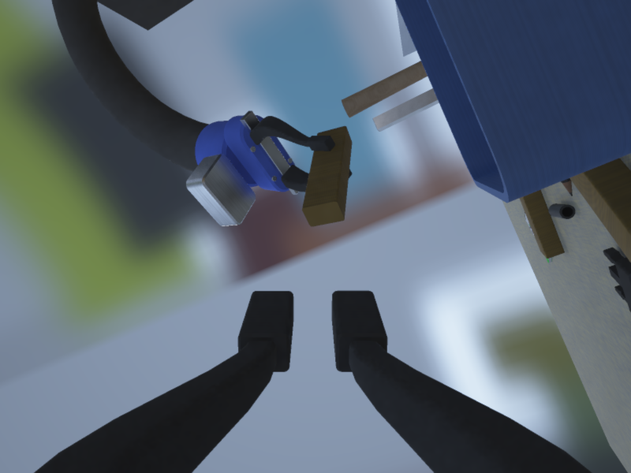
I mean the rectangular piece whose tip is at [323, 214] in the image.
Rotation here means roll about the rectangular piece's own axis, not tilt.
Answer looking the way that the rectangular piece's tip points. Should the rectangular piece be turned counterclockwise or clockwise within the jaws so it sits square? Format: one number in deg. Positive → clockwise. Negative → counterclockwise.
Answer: 8

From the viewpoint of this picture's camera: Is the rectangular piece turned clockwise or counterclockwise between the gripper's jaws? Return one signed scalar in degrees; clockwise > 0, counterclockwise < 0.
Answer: 8

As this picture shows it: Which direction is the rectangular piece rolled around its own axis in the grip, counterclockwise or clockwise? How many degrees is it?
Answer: Clockwise, 8 degrees
